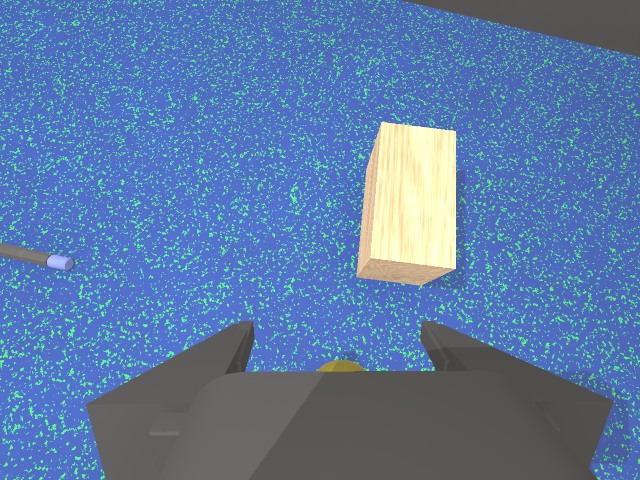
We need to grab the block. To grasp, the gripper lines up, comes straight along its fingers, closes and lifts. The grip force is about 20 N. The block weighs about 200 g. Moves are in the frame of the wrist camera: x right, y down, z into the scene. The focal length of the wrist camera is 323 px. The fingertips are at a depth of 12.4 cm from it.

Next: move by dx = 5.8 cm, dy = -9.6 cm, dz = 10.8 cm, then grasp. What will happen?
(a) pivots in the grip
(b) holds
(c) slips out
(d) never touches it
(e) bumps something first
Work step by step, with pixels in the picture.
Open fingertips: (365, 154) and (453, 155)
Their height above the table: 5.3 cm
Way in: clear.
The fingers overlap it by 1.7 cm from their tips.
Width at the pads: 5.3 cm
Once gripped, the pads press on it about 5° from head-on.
Weight: about 200 g
Center of mass: (402, 209)
The pads can hold that.
Answer: b

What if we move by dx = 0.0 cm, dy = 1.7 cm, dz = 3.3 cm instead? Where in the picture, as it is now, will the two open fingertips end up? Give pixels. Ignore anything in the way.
(268, 345) and (399, 345)

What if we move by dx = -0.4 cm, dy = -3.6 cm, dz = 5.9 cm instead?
(268, 237) and (381, 237)
